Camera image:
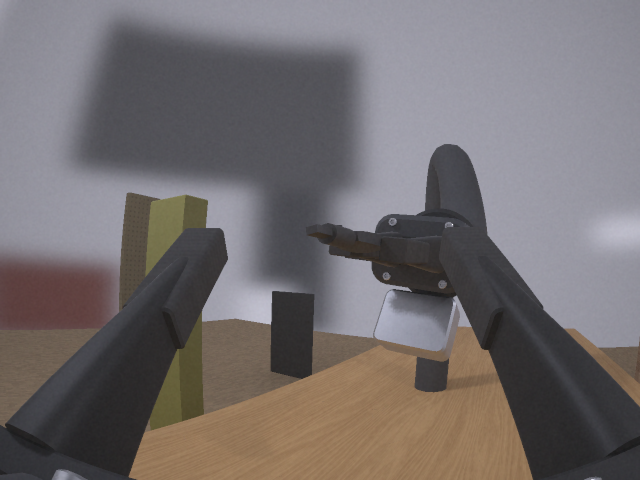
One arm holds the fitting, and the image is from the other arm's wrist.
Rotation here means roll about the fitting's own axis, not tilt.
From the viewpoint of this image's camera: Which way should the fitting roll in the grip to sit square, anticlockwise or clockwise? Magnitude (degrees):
clockwise, 18 degrees
